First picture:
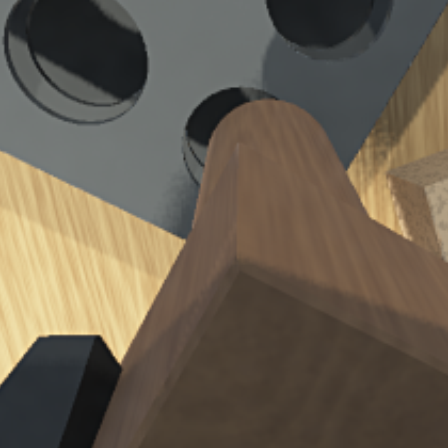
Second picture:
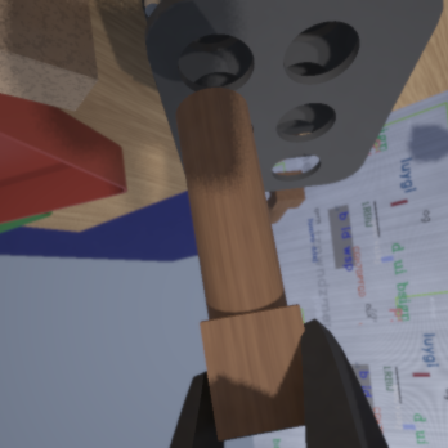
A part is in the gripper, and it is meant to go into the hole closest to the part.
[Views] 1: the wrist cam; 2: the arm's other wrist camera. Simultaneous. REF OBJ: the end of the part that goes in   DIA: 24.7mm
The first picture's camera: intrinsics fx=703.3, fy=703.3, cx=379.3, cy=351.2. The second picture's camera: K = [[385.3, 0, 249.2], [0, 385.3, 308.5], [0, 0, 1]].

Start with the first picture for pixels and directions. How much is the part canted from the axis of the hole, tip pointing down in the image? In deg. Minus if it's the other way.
1.9
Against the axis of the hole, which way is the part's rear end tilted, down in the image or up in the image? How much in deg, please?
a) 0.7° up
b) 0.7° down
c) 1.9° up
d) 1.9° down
c
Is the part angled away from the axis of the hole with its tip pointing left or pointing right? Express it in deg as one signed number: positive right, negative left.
2.0
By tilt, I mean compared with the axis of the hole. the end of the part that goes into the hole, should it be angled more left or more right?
left
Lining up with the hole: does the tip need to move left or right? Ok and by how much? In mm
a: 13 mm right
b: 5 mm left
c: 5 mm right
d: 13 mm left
b
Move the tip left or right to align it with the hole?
Left
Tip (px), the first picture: [271, 165]
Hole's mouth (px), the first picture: [244, 150]
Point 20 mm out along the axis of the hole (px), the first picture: [249, 176]
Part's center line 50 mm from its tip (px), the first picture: [284, 252]
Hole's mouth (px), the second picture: [216, 67]
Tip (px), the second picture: [212, 114]
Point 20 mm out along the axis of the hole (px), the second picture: [223, 120]
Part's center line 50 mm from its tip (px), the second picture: [237, 254]
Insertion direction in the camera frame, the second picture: [-0.13, -0.98, 0.18]
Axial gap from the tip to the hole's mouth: 15 mm
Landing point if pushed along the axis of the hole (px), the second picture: [207, 75]
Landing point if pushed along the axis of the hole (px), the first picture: [266, 146]
